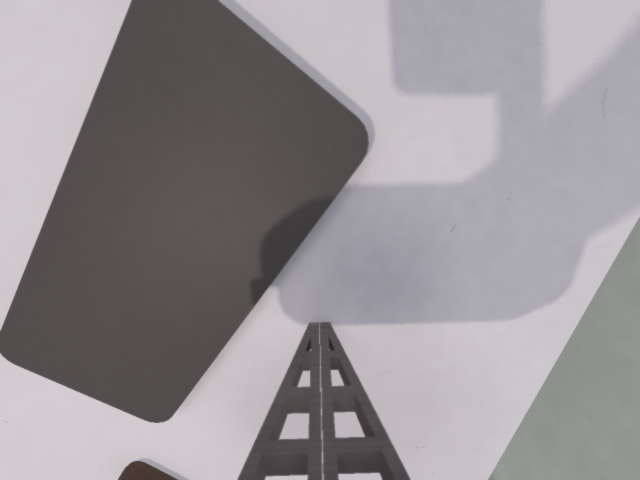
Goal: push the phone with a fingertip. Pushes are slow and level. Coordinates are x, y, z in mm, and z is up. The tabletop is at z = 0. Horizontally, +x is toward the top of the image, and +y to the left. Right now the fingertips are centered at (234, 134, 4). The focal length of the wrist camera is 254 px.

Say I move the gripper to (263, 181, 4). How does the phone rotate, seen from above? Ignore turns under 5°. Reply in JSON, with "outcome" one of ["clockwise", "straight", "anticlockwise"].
{"outcome": "straight"}

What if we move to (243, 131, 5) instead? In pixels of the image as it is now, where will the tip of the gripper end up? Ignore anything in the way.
(326, 310)
